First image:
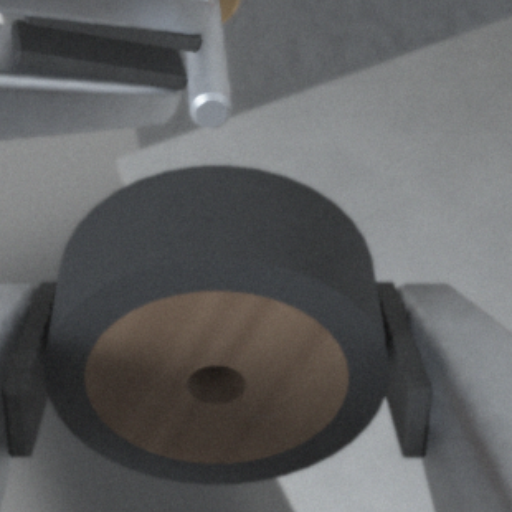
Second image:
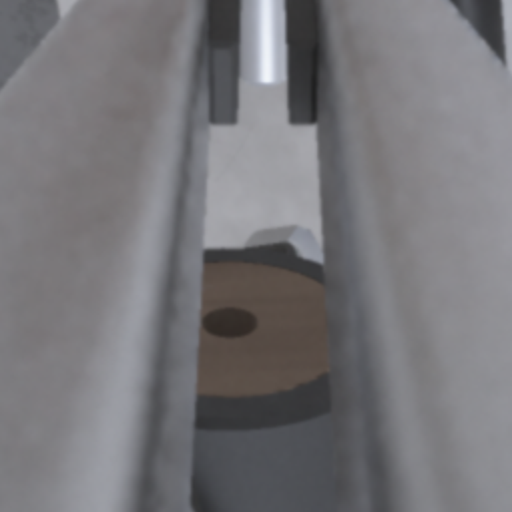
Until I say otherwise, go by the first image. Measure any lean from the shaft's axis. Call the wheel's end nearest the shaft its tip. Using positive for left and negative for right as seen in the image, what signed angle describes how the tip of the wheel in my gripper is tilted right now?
-3°

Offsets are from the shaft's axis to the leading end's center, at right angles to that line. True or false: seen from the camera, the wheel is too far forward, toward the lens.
False

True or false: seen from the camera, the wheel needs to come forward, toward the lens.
True

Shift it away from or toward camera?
Toward

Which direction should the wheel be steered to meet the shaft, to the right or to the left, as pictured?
It should be steered to the right.
